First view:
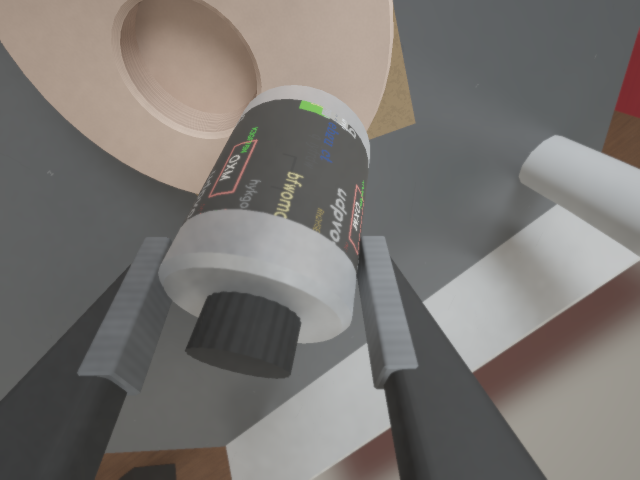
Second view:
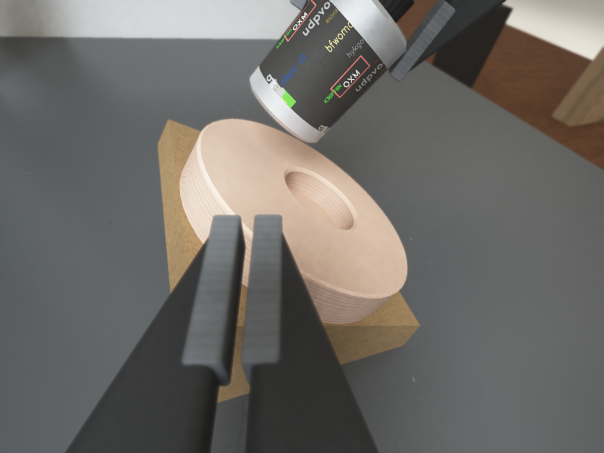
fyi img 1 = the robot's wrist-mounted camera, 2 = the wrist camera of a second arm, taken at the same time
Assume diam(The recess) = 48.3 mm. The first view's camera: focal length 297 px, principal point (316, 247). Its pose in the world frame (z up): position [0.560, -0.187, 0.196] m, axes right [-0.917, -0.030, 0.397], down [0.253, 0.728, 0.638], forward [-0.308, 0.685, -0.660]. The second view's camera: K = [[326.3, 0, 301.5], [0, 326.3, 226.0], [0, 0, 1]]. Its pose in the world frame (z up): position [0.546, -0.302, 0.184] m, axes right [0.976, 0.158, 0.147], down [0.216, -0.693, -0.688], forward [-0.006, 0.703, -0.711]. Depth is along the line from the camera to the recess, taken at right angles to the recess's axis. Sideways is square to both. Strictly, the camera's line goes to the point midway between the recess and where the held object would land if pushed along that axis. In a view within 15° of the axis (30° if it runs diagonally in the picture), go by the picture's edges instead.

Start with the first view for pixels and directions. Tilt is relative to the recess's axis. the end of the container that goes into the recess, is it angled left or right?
right

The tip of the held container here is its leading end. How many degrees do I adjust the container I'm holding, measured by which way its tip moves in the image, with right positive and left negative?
-8°

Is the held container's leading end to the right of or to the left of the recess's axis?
Right

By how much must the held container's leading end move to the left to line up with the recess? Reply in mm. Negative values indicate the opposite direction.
44.1

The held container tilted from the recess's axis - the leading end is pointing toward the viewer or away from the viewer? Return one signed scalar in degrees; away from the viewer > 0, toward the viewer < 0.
-4
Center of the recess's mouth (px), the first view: (191, 78)
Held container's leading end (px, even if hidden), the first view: (304, 148)
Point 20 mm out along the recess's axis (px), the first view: (176, 108)
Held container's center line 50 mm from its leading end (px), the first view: (268, 267)
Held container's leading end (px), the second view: (283, 112)
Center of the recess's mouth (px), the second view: (322, 196)
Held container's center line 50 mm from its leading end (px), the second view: (353, 31)
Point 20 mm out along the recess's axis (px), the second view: (343, 170)
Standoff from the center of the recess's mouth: 24.8 mm
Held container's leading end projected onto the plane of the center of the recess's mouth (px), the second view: (260, 149)
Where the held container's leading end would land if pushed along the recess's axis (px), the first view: (306, 109)
